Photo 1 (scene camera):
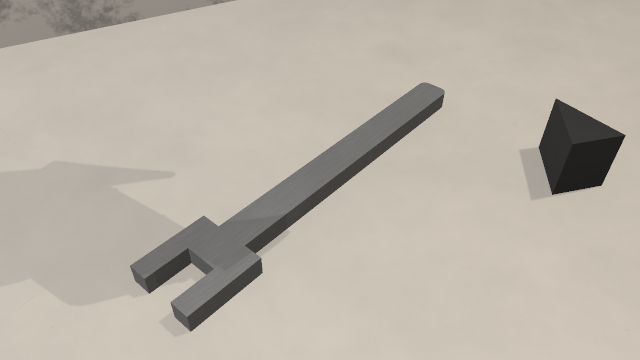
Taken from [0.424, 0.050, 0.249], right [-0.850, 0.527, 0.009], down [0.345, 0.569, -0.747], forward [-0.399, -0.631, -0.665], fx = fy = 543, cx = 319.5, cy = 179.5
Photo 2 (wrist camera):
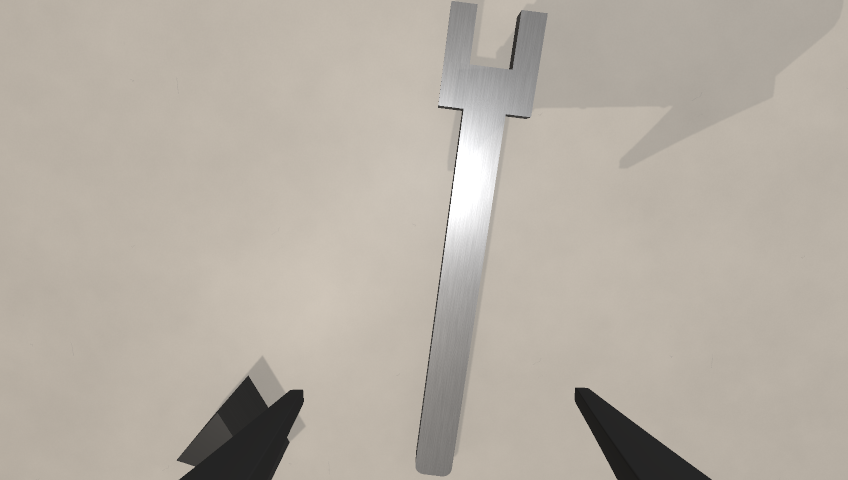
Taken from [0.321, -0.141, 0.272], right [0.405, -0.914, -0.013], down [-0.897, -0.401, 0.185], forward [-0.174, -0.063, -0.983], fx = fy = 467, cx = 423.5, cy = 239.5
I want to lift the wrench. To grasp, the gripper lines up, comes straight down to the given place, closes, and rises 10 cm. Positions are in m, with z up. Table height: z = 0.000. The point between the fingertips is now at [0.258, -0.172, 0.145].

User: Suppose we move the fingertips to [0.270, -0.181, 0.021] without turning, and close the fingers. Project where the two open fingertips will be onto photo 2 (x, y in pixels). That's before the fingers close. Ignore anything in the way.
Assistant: [387, 269] and [532, 268]

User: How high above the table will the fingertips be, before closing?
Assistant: 0.021 m

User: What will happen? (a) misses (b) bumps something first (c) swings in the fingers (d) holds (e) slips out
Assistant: a
